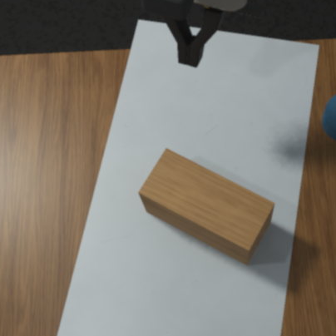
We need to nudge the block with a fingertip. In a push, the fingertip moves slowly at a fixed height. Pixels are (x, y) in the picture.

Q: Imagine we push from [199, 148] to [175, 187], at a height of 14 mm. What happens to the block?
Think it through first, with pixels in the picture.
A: In the picture, it goes mostly down.
The center of mass is at [207, 207]. Projected to the push's height, it's at [208, 213].
The push's line passes left of the center of mass.
Pushing down, left of the center of mass, turns it counterclockwise.
Answer: It slides, and turns counterclockwise by about 20° (seen from above).
